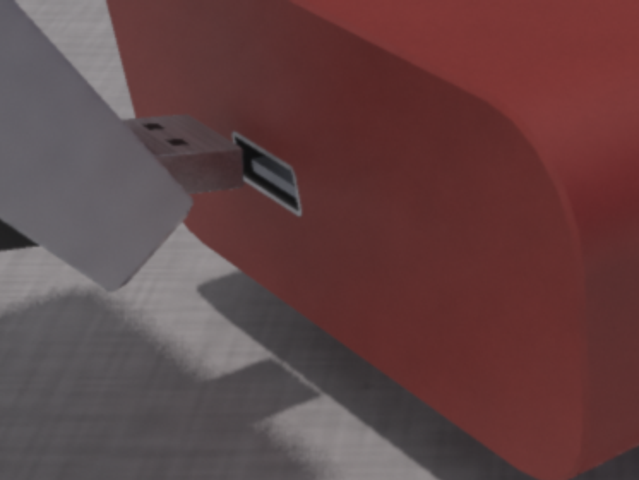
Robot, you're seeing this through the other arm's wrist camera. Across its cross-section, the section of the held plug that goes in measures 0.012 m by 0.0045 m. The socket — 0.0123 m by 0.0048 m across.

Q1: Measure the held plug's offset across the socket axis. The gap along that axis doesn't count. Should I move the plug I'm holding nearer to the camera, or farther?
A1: I should move it nearer.
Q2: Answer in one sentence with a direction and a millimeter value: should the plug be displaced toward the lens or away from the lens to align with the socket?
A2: It should be displaced 3.5 mm toward the lens.
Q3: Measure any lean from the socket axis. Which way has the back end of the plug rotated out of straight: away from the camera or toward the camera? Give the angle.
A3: Toward the camera, 4°
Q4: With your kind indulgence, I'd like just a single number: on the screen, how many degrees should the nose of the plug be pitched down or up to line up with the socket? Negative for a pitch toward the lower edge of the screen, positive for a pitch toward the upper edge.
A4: +9°
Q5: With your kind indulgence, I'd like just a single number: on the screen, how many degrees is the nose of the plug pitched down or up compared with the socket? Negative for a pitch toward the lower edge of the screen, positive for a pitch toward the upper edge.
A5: -9°
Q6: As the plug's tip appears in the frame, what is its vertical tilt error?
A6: Tip tilted down
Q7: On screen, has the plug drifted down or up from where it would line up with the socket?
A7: Up
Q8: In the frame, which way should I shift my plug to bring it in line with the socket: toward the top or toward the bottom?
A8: bottom
